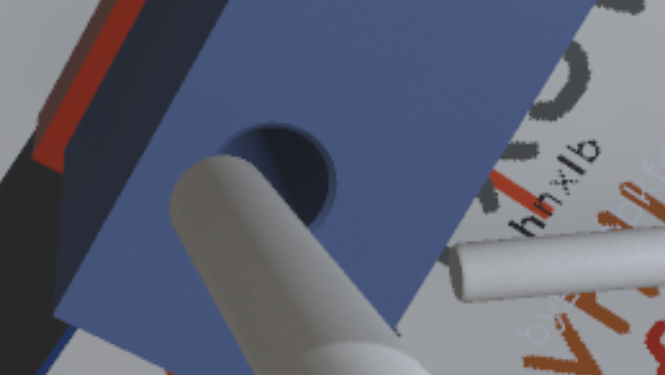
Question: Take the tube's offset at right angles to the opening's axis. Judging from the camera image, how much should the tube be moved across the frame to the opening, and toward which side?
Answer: 5.8 mm toward the right
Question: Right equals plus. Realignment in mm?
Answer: 5.8 mm
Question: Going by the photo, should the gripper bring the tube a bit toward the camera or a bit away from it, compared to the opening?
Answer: A bit away from the camera, 3.7 mm.
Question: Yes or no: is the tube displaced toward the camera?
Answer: Yes
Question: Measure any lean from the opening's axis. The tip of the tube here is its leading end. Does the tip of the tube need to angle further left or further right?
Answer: Further right
